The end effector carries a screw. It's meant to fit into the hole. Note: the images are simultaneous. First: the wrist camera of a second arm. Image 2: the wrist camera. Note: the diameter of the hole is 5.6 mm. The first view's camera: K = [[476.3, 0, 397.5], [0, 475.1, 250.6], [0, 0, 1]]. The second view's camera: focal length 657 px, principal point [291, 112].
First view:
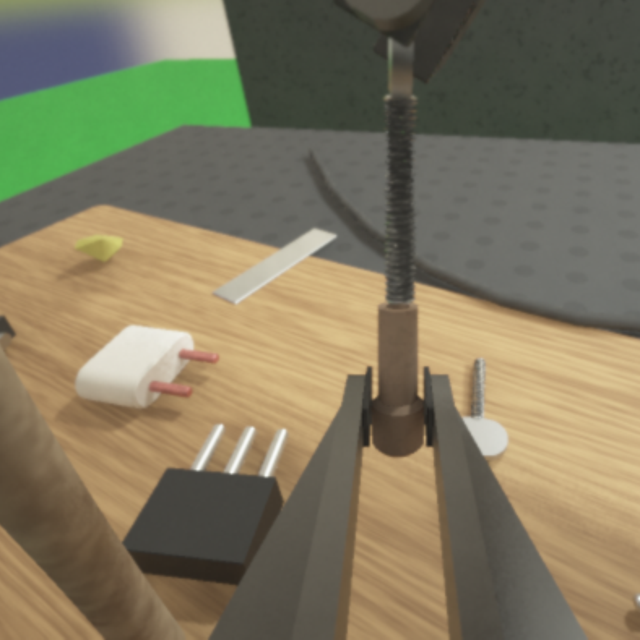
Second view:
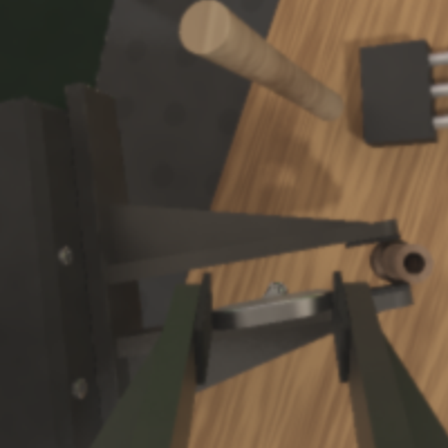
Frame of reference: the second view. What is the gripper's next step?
Move the screw 34 mm right and 6 mm up in the image. Then push it straight in.
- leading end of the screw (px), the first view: [400, 300]
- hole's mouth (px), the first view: [397, 306]
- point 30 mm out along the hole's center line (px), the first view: [397, 175]
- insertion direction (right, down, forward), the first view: [0.00, 0.99, 0.15]
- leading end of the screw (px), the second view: [277, 292]
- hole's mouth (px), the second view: [414, 263]
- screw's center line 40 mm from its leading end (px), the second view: [272, 309]
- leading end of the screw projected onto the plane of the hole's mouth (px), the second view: [276, 289]
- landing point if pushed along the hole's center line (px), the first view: [400, 364]
